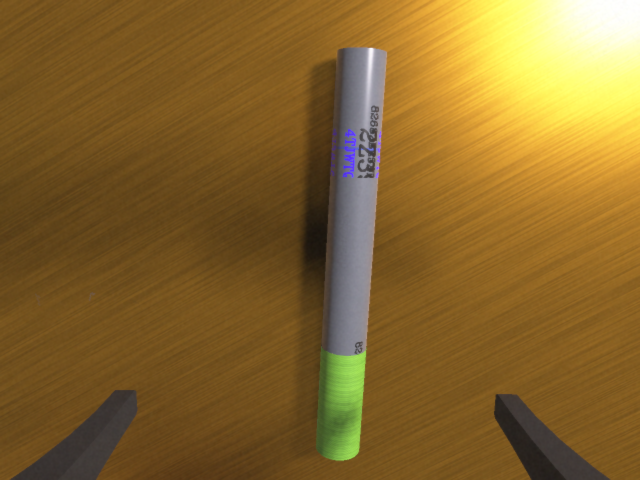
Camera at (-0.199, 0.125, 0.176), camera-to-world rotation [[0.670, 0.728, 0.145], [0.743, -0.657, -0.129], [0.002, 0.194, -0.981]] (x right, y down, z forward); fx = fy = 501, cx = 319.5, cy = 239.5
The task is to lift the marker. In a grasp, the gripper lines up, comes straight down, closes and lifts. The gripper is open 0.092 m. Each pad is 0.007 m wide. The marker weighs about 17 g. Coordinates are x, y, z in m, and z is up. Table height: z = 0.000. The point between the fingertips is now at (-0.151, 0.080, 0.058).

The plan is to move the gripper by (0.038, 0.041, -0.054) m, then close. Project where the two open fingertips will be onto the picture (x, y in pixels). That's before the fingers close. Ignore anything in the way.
(345, 327) and (598, 330)

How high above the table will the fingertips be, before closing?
0.005 m

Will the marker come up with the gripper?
No

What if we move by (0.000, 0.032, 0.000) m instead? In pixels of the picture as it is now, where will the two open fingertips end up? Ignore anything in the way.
(225, 321) and (595, 325)

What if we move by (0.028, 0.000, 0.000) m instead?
(212, 471) and (559, 475)
